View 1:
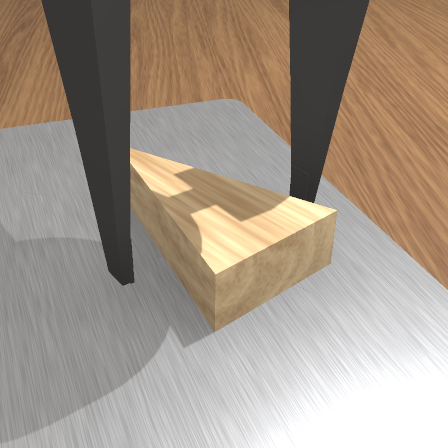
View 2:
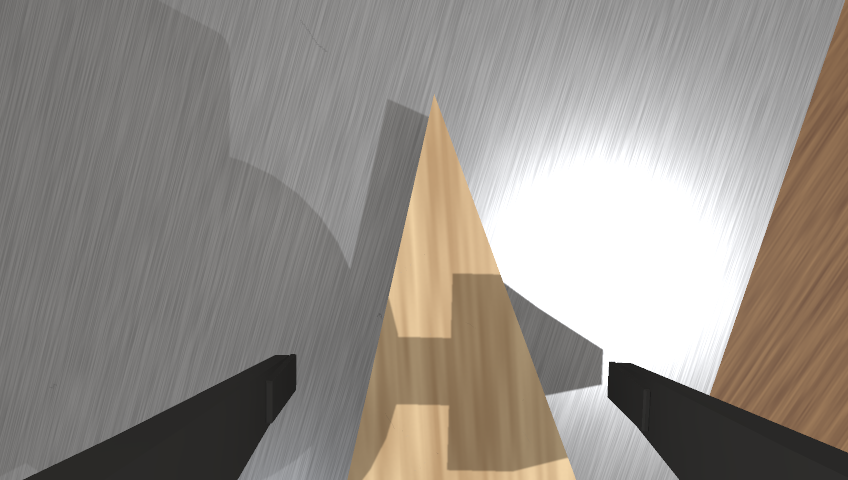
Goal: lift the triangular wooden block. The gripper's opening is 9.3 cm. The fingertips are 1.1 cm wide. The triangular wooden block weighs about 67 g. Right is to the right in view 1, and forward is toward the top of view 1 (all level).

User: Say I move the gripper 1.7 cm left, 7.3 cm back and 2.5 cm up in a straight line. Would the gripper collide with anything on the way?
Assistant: Yes.
